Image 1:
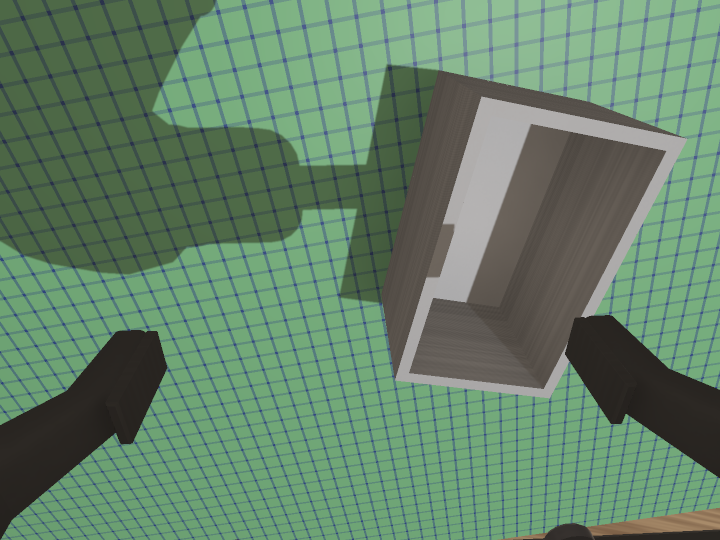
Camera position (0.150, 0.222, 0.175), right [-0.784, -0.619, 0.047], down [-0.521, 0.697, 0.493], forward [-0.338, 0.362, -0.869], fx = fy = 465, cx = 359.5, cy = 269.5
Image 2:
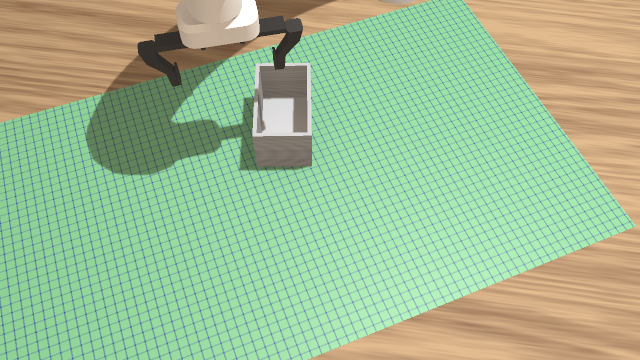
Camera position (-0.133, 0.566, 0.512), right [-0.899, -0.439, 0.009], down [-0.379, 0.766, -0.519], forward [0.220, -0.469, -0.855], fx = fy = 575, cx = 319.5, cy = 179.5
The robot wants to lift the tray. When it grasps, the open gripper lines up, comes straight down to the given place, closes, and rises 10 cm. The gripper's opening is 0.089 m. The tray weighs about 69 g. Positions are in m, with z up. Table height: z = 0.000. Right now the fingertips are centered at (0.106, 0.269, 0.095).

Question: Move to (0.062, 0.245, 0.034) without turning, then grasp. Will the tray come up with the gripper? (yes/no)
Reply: yes

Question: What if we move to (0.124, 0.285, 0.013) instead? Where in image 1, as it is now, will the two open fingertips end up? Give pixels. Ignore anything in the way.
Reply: (167, 211) and (408, 206)

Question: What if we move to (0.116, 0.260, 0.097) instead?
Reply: (132, 303) and (574, 290)

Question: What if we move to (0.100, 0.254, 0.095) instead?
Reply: (221, 317) and (638, 304)

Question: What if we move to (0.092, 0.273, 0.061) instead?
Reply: (236, 305) and (536, 296)
